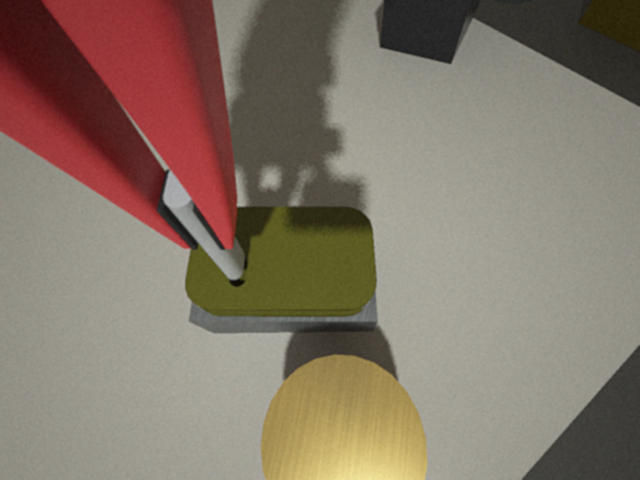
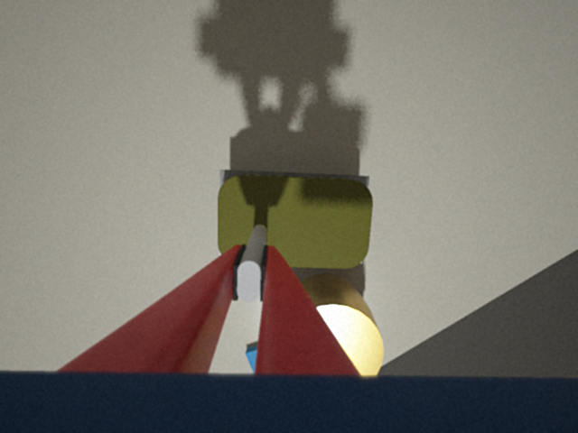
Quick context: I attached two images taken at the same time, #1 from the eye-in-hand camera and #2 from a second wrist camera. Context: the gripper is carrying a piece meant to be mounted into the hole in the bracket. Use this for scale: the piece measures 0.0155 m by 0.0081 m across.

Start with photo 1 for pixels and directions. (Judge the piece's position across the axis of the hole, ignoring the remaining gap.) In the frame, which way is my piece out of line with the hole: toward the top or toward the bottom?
top
